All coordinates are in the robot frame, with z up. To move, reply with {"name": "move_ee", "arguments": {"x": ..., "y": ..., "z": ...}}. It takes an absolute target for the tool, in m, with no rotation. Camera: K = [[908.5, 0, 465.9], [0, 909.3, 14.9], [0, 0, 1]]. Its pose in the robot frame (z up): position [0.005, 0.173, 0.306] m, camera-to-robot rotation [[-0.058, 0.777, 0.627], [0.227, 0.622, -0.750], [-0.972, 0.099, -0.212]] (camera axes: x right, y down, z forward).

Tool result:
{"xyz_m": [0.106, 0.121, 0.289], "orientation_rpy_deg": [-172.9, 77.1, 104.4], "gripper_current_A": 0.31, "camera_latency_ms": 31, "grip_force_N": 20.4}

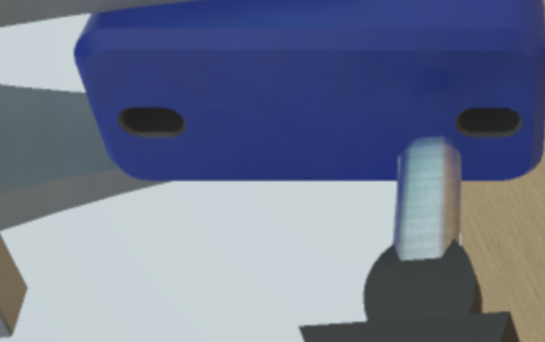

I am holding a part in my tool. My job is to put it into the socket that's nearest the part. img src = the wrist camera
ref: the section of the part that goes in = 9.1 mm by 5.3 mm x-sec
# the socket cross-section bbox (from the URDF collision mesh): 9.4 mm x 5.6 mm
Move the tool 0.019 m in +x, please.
{"name": "move_ee", "arguments": {"x": 0.125, "y": 0.121, "z": 0.289}}
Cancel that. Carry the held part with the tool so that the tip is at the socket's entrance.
{"name": "move_ee", "arguments": {"x": 0.109, "y": 0.115, "z": 0.278}}
